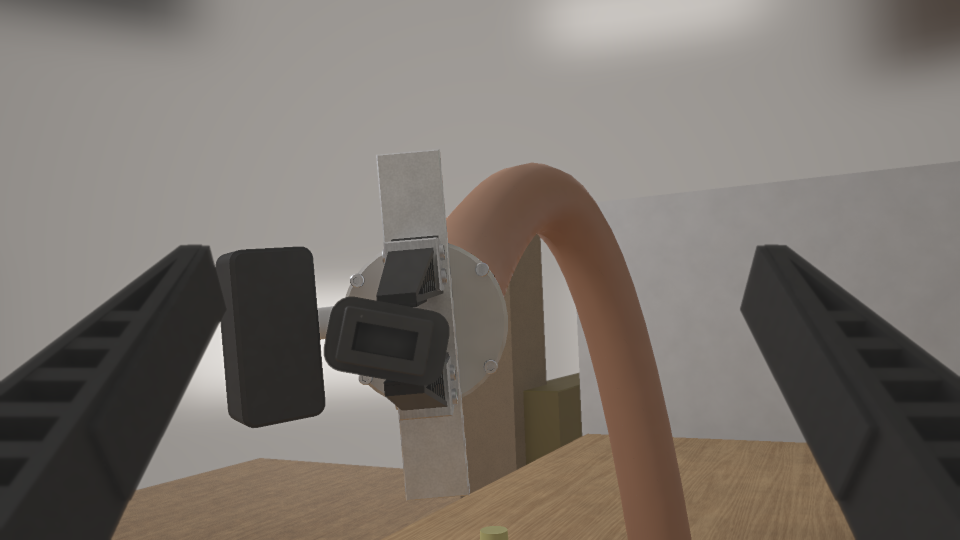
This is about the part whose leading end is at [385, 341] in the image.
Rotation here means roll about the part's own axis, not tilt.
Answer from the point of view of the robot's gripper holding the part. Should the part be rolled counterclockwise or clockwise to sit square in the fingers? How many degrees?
Clockwise, 16 degrees
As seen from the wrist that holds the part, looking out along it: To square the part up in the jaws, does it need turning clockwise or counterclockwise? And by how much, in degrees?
Clockwise, 16 degrees
